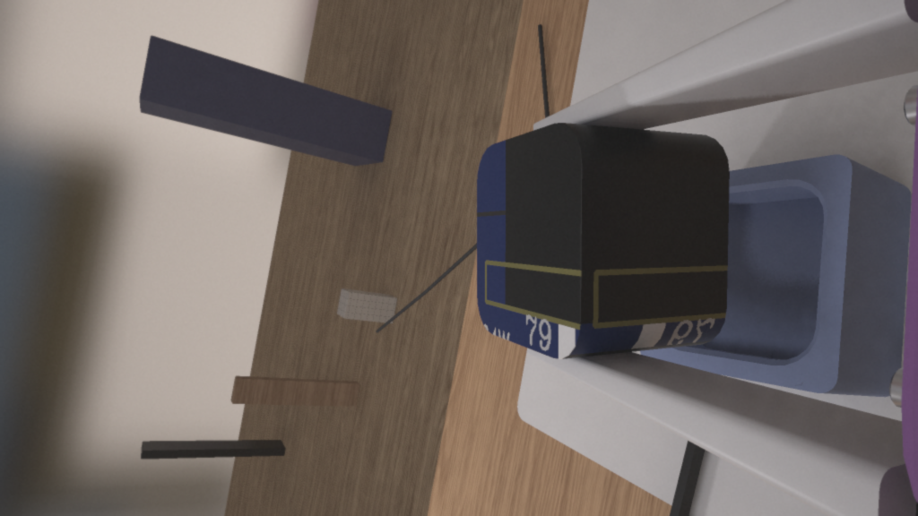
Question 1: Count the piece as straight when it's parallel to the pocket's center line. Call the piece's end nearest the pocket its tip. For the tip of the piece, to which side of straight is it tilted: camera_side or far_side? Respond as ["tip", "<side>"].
["tip", "camera_side"]
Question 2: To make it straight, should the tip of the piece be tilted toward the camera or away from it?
The tip should be tilted 5.9° away from the camera.
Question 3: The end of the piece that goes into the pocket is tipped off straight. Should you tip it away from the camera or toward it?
away
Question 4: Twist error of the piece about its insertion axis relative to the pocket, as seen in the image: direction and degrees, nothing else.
clockwise 3.5°
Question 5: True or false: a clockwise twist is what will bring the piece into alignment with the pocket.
False
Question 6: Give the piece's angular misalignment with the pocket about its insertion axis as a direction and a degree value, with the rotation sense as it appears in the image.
clockwise 3.5 deg
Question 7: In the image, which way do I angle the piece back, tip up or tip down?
Tip down
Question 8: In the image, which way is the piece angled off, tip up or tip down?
Tip up
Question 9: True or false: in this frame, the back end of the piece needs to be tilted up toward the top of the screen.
True
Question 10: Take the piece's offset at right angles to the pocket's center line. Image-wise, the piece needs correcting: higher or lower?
Lower
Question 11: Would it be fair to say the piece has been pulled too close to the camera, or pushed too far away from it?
pulled
